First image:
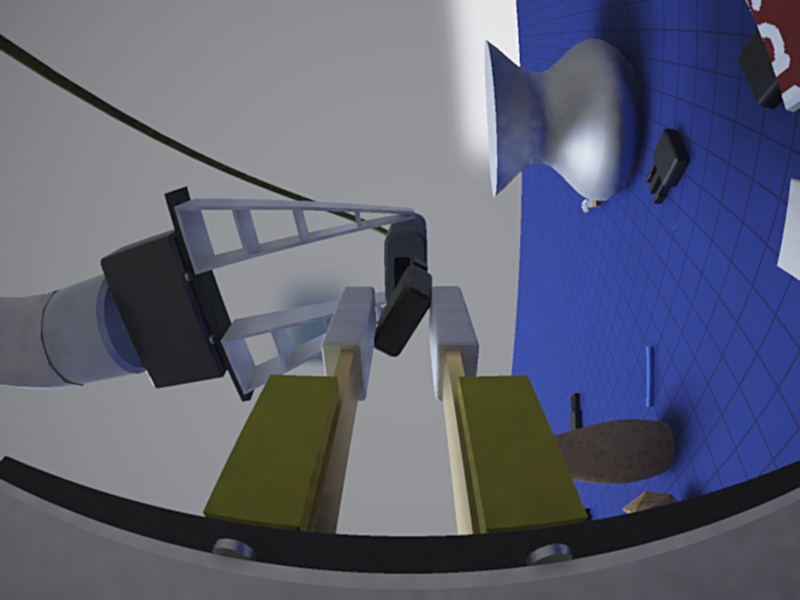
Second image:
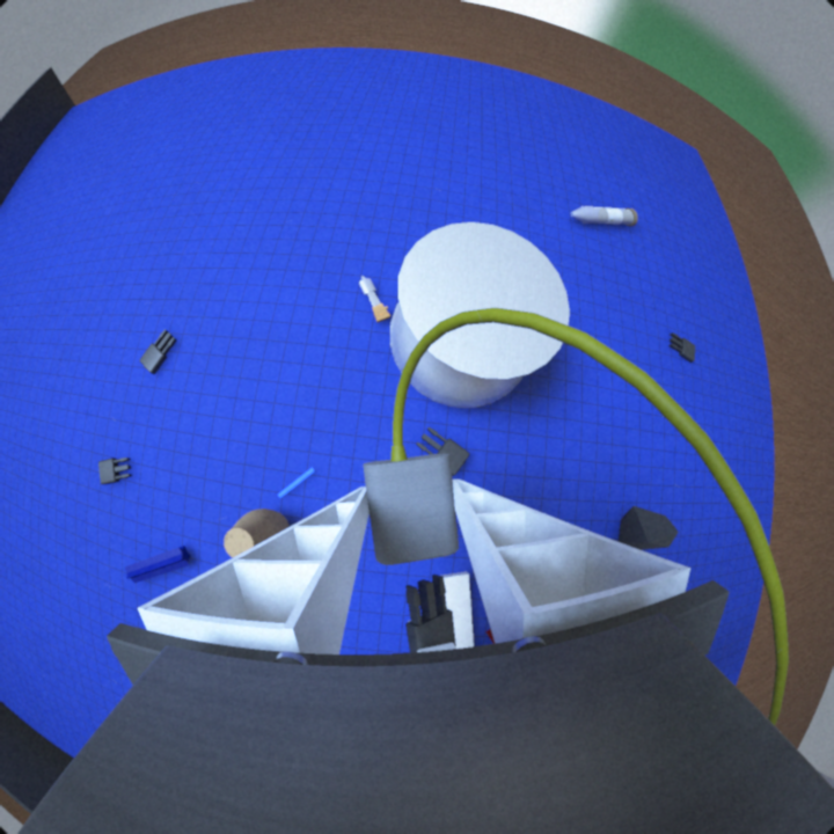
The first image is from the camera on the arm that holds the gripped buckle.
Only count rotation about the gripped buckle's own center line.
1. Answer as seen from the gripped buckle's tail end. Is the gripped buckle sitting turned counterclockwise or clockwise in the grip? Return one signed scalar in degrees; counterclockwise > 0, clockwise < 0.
-29

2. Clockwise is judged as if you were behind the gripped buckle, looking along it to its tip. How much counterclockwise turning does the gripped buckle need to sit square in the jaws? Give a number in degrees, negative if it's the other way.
29

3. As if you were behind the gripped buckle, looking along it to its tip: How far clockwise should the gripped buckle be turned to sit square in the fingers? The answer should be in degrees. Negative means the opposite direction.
-29

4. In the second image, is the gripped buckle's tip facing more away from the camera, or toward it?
Toward

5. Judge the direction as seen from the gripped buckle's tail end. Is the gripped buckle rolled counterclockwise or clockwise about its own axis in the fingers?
Clockwise
